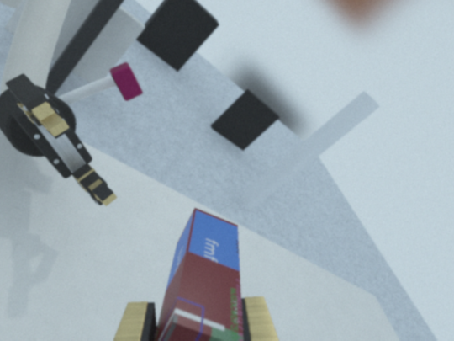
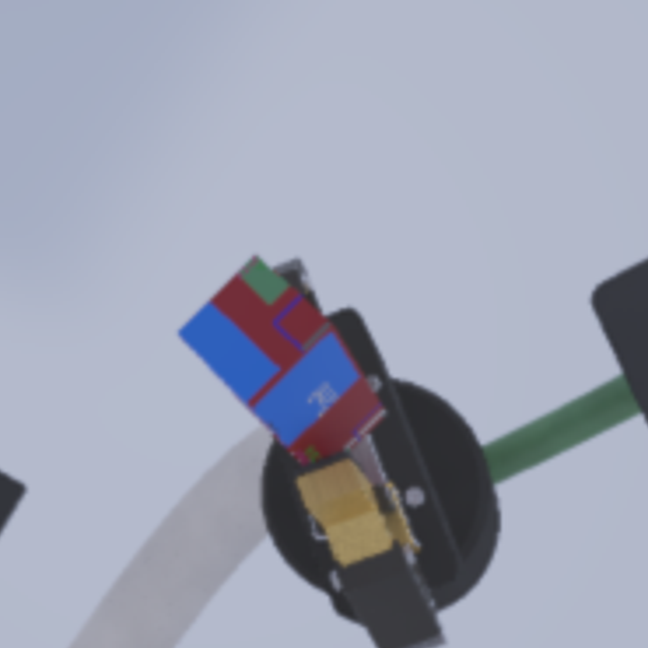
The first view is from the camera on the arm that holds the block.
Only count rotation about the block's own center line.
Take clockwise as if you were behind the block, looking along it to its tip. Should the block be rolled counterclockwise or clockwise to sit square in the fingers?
counterclockwise

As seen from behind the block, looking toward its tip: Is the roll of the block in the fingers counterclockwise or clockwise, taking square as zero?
clockwise

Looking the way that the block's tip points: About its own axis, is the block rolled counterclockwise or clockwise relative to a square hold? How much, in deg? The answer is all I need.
24.7 degrees clockwise
